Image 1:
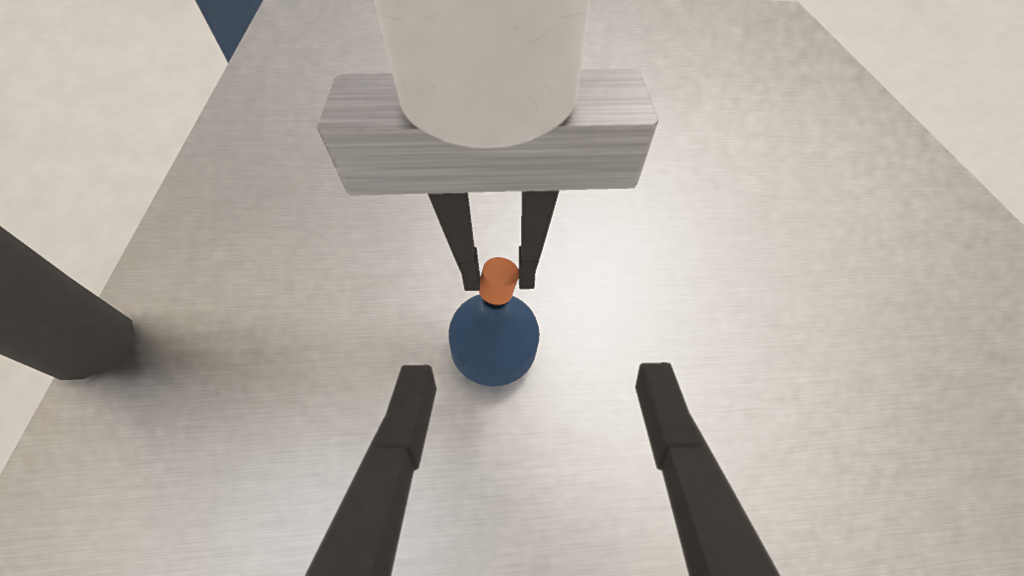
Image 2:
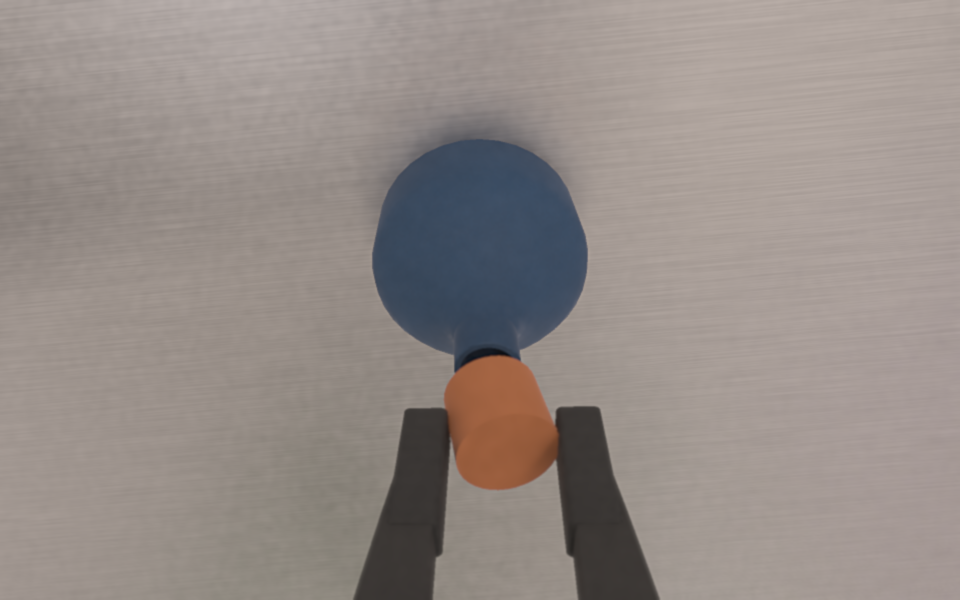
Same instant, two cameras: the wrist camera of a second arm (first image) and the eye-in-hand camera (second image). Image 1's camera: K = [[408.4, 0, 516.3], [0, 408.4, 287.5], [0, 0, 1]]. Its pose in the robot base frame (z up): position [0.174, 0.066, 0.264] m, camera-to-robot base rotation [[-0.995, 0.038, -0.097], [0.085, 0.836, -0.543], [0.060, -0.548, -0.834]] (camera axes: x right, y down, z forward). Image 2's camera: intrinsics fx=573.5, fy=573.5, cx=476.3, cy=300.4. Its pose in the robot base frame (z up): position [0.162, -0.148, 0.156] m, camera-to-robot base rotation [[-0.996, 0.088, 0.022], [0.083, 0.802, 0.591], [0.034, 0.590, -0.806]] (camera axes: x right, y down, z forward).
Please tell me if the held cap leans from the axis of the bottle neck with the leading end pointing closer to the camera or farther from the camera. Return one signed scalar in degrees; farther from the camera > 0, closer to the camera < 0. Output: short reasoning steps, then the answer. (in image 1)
Leading end at (495, 290)
10 mm back along its center line: (498, 279)
If it were straight, that would be at (496, 280)
The difference has a component of 1.0 px farther from the camera
At about 1.51 px/mm, that's 1.0 / 1.51 = 0.7 mm
Its tail end leans asin(0.7 / 10) = 4° that way, so its leading end points closer to the camera
=> -4

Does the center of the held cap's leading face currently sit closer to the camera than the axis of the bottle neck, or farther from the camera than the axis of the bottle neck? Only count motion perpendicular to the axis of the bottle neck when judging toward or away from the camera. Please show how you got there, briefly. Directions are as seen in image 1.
Image 1: leading end at (495, 290), bottle neck at (495, 299)
Image 2: leading end at (490, 393), bottle neck at (487, 368)
Let g be the gap along the axis, d the offset away from image 1's camera, and s the offset to the right in image 1
s ≈ 0.1 mm
In image 1 it looks 5.4 mm out along the axis: 0.52 g + 0.85 d = 5.4
In image 2 it looks 5.1 mm out along the axis: 0.68 g - 0.73 d + 0.05 s = 5.1
Solving: g = 8.6 mm, d = 1.1 mm
=> farther

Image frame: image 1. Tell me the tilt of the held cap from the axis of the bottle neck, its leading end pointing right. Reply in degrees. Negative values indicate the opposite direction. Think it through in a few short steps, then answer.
Leading end at (495, 290)
10 mm back along its center line: (498, 279)
If it were straight, that would be at (496, 280)
The difference has a component of 2.7 px right
At about 1.83 px/mm, that's 2.7 / 1.83 = 1.5 mm
Its tail end leans asin(1.5 / 10) = 9° that way, so its leading end points left
=> -9

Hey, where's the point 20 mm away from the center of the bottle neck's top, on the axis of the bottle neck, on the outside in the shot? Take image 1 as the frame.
(495, 280)

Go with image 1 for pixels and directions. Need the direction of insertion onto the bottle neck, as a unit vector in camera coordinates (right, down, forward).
[-0.06, 0.55, 0.83]

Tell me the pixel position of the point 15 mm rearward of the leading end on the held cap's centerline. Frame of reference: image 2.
(506, 445)

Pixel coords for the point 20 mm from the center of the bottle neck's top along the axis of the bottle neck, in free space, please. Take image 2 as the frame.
(492, 438)

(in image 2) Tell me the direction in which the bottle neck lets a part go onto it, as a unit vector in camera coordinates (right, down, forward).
[-0.03, -0.59, 0.81]

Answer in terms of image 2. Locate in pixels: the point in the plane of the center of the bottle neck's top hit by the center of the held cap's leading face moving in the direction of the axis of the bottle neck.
(488, 365)

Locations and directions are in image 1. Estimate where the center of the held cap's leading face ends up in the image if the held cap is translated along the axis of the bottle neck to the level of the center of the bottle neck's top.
(495, 298)

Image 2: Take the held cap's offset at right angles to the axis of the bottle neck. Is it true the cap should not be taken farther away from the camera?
No

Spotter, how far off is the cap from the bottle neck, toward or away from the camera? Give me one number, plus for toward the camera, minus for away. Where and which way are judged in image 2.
+1.0 mm

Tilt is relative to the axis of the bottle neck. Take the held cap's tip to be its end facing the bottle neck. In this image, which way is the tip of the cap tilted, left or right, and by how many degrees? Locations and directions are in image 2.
Left, 9 degrees
